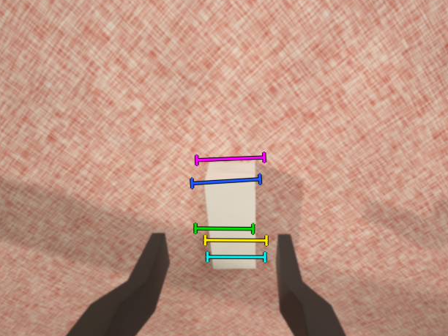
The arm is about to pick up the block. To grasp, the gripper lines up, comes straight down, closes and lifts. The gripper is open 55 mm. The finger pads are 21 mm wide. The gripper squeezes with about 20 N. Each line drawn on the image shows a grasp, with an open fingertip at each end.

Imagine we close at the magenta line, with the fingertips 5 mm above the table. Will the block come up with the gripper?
Yes
